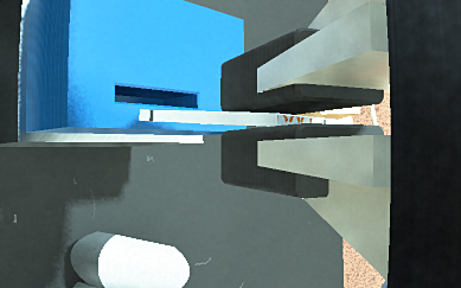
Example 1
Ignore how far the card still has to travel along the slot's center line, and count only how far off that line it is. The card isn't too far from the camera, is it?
No, it isn't.

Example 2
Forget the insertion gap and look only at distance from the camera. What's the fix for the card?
Move it away from the camera.

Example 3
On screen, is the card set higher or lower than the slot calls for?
lower

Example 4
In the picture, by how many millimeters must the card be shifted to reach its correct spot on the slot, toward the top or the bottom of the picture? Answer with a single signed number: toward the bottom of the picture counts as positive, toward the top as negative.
-5.0 mm

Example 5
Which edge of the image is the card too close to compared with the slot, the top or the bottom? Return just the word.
bottom

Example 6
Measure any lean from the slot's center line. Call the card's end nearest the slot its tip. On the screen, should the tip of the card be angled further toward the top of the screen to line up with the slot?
No

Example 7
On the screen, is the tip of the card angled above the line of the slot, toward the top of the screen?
Yes
